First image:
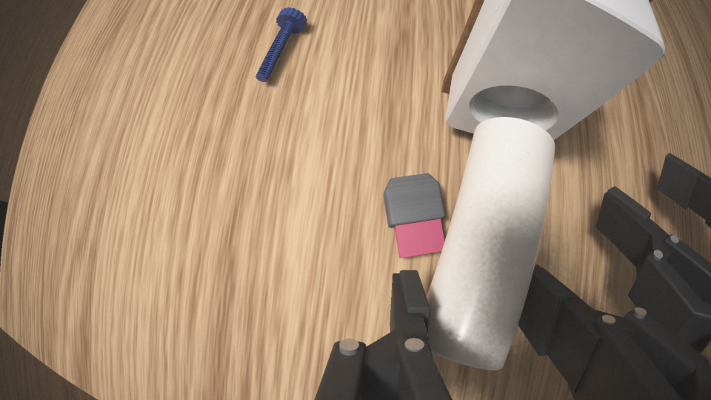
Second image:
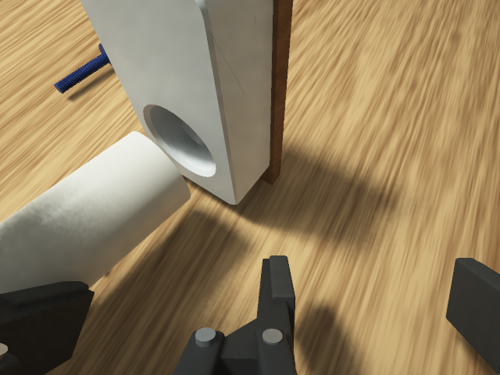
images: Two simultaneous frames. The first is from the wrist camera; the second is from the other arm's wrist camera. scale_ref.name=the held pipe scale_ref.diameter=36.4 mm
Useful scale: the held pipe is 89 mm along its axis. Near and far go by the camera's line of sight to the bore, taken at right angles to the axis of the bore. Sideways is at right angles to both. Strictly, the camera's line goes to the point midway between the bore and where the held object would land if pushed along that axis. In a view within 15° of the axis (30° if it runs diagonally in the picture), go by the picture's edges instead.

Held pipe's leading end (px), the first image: (514, 142)
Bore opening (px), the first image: (513, 112)
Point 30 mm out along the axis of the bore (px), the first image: (507, 175)
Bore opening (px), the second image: (179, 143)
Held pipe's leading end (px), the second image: (160, 167)
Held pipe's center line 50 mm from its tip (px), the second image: (51, 253)
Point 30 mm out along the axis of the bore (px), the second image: (129, 191)
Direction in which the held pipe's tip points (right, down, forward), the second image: [0.65, -0.64, 0.41]
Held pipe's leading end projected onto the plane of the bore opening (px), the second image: (182, 146)
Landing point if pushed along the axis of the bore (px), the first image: (516, 114)
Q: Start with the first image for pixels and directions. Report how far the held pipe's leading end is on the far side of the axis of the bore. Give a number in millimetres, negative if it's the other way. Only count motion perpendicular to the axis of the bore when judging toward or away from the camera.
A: 1.2
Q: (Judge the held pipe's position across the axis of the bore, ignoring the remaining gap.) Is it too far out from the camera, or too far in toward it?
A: Too far out from the camera, 1.2 mm.
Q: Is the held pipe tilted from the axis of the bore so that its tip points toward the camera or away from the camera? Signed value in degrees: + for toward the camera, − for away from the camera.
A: -4.6
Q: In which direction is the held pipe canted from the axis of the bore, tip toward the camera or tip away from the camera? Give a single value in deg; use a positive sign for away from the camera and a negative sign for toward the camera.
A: 4.6
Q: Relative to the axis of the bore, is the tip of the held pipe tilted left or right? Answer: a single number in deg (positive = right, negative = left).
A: 3.9
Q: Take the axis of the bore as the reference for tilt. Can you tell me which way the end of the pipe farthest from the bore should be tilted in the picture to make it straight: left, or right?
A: Right
